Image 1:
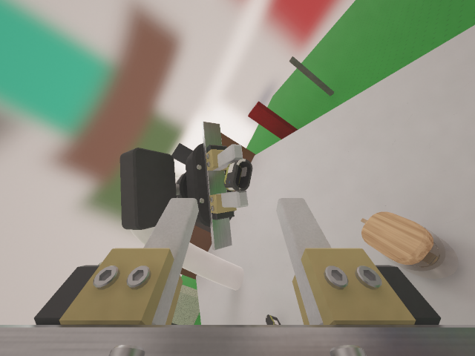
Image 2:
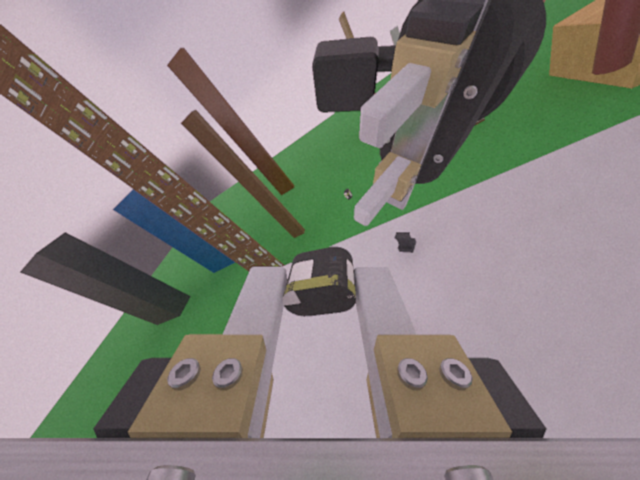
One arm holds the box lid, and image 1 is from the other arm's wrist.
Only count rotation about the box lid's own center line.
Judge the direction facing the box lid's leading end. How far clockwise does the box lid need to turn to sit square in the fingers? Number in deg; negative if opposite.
-17.6
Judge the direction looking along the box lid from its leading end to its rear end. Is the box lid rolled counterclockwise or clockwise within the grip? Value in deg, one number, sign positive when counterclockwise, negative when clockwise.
-17.6
